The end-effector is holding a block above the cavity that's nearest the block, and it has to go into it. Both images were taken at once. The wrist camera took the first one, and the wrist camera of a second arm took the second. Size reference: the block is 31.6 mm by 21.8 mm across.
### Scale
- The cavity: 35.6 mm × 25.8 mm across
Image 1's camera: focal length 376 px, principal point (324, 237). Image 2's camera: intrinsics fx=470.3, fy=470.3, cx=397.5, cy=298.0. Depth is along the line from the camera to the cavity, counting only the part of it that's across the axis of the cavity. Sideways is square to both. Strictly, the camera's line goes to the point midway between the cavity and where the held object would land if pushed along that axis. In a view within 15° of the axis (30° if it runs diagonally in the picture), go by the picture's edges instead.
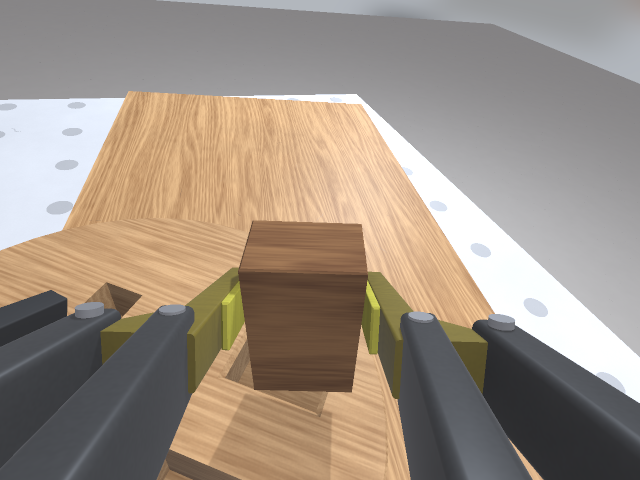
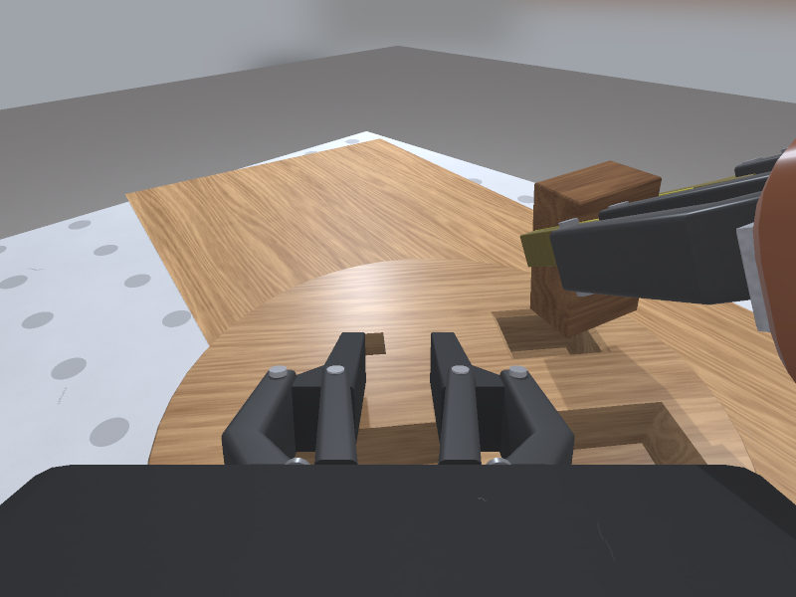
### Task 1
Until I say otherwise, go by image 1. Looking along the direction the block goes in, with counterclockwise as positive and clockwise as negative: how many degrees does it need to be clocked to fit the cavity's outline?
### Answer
-16.7°
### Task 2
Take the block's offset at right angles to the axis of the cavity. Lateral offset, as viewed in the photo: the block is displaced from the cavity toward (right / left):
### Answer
Right
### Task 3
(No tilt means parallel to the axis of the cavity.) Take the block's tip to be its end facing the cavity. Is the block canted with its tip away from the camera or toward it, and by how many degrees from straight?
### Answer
Tip toward the camera, 4.3°
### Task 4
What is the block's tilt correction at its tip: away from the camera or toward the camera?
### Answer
The tip needs 4.3° away from the camera.
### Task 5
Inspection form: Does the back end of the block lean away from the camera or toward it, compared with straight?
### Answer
The back end leans 4.3° away from the camera.
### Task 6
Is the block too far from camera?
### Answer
No
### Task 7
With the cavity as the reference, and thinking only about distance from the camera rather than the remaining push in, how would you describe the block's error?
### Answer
Closer to the camera than the target
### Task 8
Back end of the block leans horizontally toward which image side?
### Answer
Left
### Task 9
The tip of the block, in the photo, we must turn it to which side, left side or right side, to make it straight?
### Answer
left
